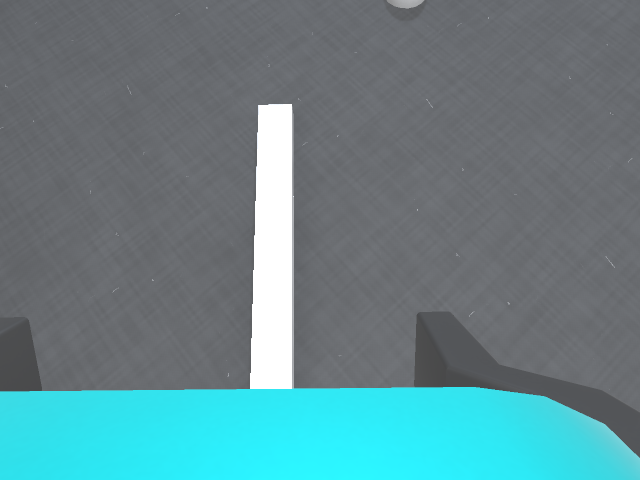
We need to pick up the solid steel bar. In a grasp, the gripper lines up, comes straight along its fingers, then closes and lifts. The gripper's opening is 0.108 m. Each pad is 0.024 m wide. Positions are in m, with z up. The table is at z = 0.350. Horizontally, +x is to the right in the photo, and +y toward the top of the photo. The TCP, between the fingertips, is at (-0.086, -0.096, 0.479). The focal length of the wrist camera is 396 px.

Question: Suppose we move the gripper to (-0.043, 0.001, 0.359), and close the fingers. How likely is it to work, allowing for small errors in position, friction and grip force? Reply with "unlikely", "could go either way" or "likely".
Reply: unlikely

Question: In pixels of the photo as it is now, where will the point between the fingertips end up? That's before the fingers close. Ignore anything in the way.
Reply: (349, 200)
